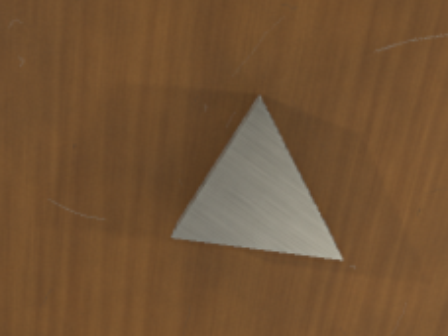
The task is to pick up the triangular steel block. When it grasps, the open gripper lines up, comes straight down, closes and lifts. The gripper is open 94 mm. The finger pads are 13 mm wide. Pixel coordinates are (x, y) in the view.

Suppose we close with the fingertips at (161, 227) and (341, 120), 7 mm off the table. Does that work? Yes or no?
Yes
